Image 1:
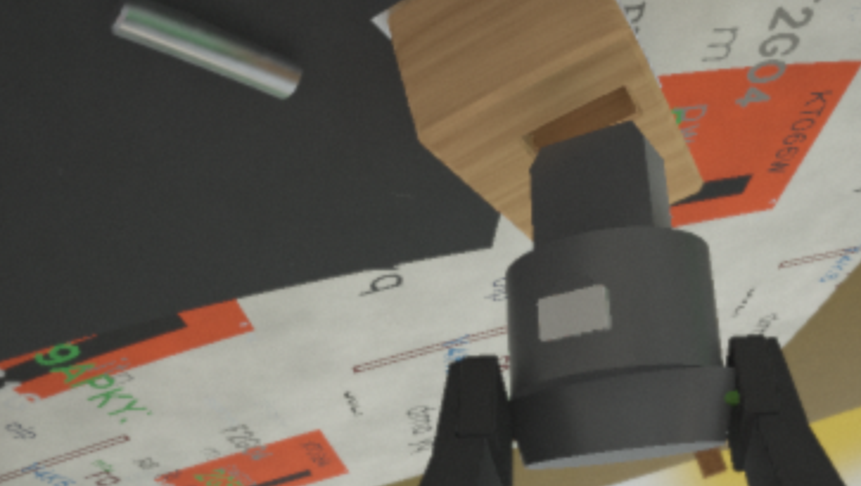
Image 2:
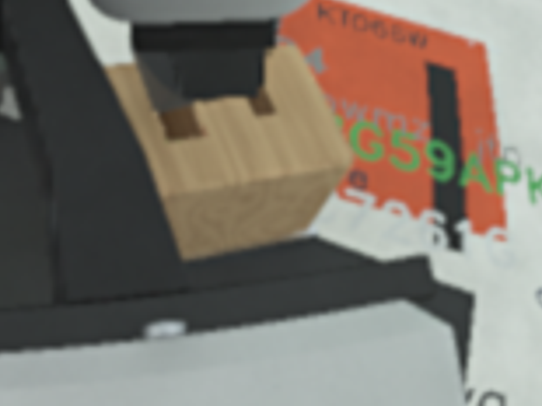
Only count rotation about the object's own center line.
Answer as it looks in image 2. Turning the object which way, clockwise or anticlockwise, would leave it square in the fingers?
clockwise

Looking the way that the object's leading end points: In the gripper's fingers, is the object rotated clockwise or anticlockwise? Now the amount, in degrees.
anticlockwise, 23°

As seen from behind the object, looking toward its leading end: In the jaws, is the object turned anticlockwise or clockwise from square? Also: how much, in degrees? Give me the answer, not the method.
anticlockwise, 23°
